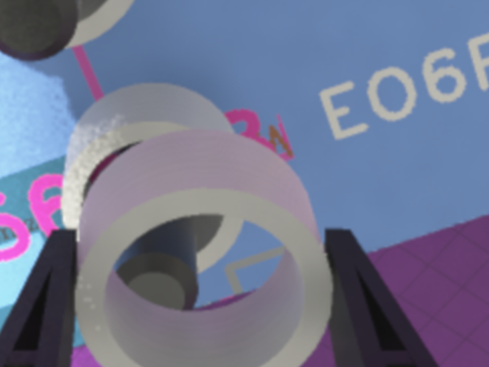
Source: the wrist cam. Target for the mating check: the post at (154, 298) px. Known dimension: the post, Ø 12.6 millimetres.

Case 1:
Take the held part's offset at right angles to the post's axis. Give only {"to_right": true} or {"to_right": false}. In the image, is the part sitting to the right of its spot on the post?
{"to_right": true}
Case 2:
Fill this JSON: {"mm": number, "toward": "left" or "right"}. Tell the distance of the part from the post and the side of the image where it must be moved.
{"mm": 5.8, "toward": "left"}
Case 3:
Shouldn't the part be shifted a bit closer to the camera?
No
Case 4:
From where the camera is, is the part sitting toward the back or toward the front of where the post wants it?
front
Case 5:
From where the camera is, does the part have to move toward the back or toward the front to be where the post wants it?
back
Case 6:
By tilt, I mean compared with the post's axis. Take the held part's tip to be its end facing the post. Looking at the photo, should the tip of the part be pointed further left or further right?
It should be pointed further right.
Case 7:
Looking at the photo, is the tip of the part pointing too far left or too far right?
It's pointing too far left.
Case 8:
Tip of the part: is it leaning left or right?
Left.
